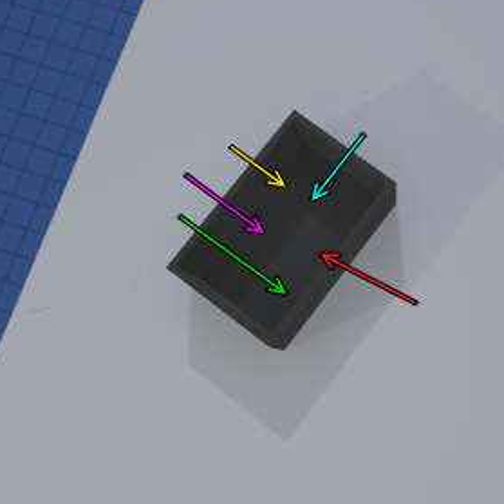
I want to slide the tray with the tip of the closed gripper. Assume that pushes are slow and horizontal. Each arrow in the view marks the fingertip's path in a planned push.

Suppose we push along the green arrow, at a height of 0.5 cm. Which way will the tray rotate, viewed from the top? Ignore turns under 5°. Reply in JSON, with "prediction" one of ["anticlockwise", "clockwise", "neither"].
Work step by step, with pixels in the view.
The push goes from (180, 216) to (284, 292).
In the view, it goes mostly right.
The center of mass is at (290, 235). Projected to the push's height, it's at (293, 239).
The push's line passes below the center of mass.
Pushing right, below the center of mass, turns it counterclockwise.
Answer: {"prediction": "anticlockwise"}
